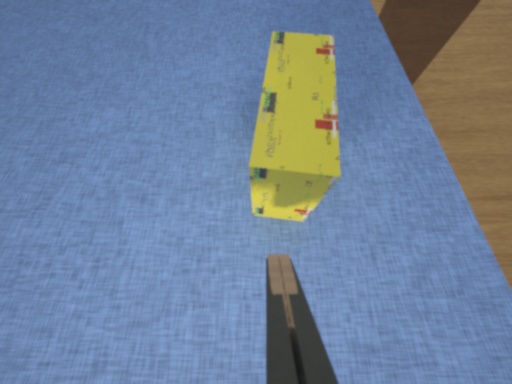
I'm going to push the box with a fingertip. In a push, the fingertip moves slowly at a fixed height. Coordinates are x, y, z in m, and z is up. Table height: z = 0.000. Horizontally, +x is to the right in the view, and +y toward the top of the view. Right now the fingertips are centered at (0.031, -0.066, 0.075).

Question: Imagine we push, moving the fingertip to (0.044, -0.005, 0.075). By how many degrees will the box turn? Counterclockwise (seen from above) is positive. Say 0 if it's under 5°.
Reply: 0

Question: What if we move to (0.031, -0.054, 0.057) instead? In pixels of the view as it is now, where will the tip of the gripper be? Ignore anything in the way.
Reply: (273, 248)

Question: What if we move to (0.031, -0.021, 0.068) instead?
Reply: (273, 191)

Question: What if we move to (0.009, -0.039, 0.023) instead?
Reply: (242, 234)

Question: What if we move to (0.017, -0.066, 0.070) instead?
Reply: (250, 268)

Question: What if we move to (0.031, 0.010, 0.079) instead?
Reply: (272, 140)

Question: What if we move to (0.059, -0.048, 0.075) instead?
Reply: (328, 230)

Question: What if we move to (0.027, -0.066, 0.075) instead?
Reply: (268, 268)

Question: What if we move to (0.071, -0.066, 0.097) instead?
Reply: (382, 265)
